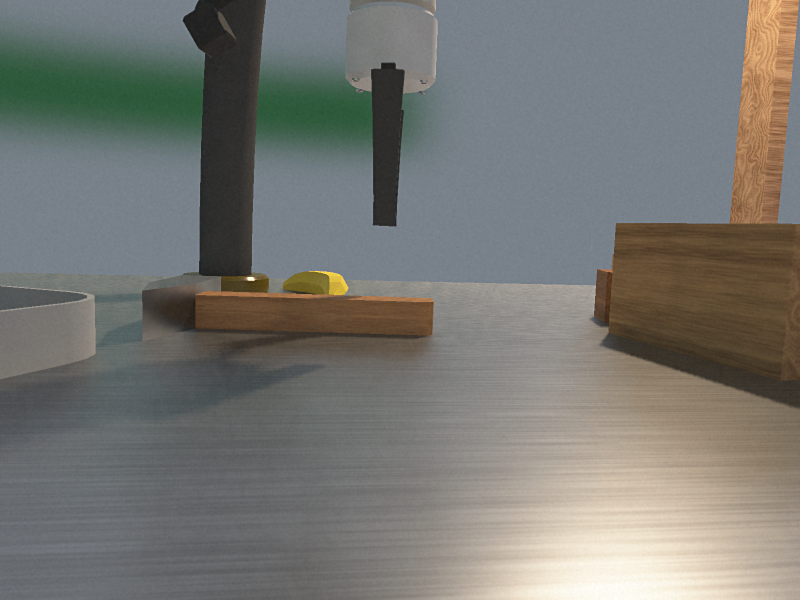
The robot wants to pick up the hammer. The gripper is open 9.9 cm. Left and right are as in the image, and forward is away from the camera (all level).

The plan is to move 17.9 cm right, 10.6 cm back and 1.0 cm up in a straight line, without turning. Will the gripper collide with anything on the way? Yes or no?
No
